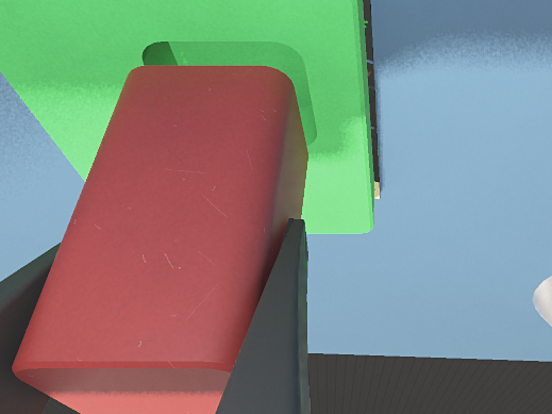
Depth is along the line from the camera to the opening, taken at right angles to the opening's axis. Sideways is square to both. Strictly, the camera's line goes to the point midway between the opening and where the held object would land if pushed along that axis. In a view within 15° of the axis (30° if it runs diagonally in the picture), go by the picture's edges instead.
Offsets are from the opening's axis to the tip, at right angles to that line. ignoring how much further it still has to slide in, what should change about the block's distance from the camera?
make it farther
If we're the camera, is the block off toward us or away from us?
toward us
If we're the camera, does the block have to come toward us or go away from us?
away from us
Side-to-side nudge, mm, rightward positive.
1.4 mm
